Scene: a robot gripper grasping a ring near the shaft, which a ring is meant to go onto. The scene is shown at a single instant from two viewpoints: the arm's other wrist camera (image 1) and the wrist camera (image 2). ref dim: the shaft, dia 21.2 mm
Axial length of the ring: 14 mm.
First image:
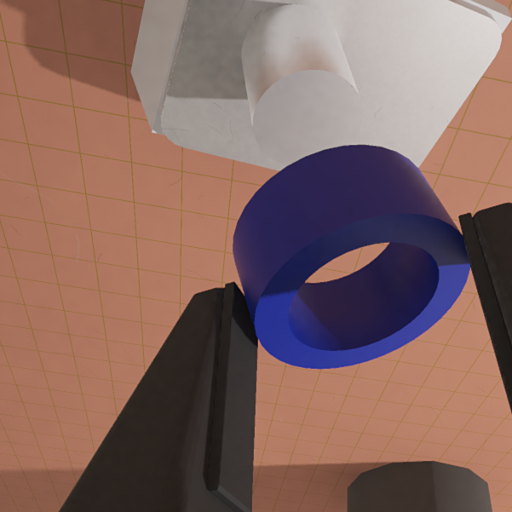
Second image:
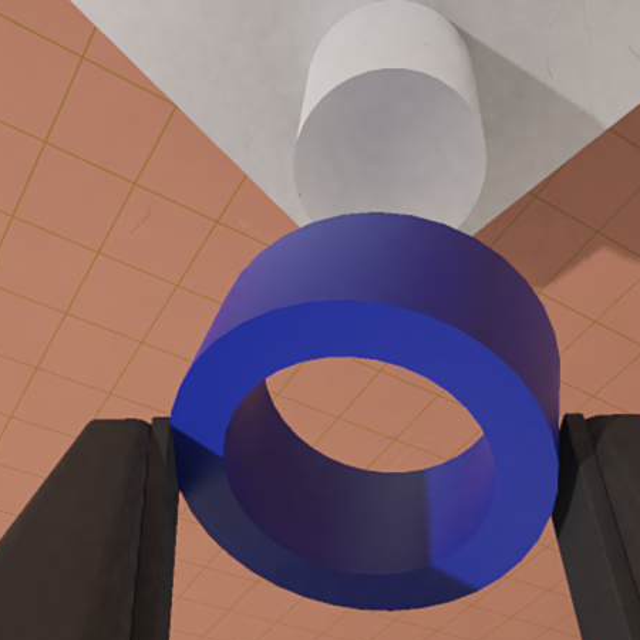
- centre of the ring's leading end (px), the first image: (332, 232)
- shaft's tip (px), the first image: (308, 122)
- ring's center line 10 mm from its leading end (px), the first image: (354, 279)
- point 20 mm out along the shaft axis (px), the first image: (326, 193)
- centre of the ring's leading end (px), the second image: (381, 376)
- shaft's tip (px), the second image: (388, 169)
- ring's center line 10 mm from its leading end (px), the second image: (364, 444)
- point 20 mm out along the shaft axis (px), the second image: (387, 257)
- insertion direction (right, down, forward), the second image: [0.08, -0.70, 0.71]
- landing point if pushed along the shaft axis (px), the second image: (384, 208)
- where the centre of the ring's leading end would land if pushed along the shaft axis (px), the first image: (300, 102)

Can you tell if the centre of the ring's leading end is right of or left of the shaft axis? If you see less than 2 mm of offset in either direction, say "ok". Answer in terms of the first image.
ok

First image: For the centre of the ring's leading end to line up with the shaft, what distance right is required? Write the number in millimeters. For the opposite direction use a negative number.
0.6

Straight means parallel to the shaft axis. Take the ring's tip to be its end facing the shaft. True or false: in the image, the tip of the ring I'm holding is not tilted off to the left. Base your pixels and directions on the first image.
False

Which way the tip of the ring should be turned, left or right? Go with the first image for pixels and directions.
It should be turned to the right.

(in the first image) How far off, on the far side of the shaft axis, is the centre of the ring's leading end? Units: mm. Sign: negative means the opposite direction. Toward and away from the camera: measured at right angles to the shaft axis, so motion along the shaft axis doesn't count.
-4.5

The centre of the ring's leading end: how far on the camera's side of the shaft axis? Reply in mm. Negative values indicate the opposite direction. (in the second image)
-4.5

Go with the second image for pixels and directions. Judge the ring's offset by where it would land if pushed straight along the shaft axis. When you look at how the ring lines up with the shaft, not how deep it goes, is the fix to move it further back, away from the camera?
No
